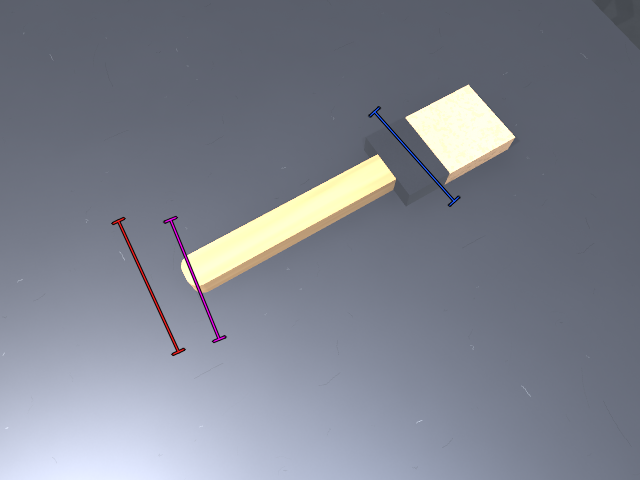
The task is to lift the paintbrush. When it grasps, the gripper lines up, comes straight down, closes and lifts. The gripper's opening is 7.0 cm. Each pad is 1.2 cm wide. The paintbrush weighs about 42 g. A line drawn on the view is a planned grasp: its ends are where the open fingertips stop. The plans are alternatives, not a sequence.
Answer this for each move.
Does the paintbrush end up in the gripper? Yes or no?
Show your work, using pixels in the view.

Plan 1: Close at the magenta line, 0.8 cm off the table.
Open fingertips: (170, 219) and (219, 339)
Way in: clear.
The fingers overlap it by 0.4 cm from their tips.
Width at the pads: 1.7 cm
Once gripped, the pads press on it head-on.
Weight: about 42 g
Center of mass: (376, 176), 11.0 cm horizontally from the middle of where it's gripped
The pads can hold that.
Answer: Yes

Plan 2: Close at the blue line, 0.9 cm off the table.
Open fingertips: (374, 111) and (454, 201)
Way in: clear.
The fingers overlap it by 0.4 cm from their tips.
Width at the pads: 4.2 cm
Once gripped, the pads press on it head-on.
Weight: about 42 g
Center of mass: (376, 176), 2.4 cm horizontally from the middle of where it's gripped
The pads can hold that.
Answer: Yes
